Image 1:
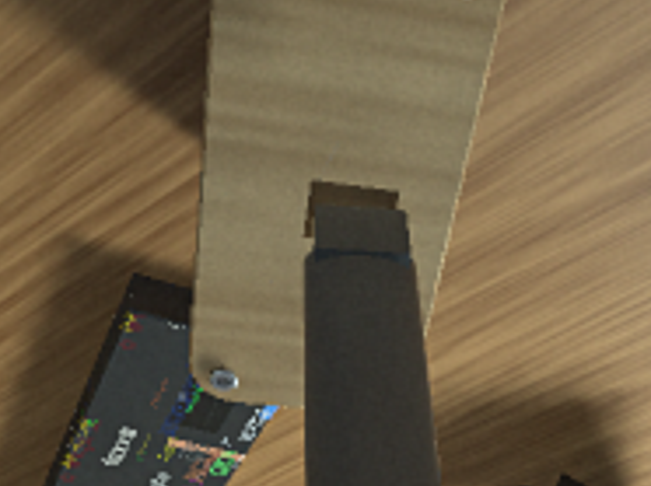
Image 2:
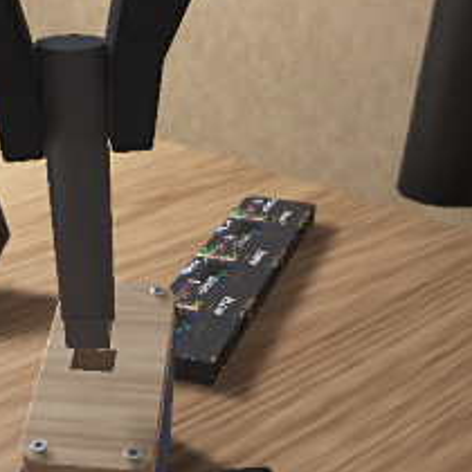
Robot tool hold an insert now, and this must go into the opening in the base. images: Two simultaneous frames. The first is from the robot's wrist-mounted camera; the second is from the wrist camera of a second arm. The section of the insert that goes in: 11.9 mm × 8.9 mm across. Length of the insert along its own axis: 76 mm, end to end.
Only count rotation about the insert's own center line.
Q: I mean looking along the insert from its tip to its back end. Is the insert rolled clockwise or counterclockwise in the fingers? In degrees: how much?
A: Counterclockwise, 9.1°

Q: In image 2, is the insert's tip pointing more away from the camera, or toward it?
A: Away

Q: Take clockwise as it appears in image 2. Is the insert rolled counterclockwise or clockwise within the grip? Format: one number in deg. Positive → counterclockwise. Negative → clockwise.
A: -9.1

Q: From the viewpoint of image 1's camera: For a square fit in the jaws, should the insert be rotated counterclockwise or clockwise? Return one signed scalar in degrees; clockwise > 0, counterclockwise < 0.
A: -9.1
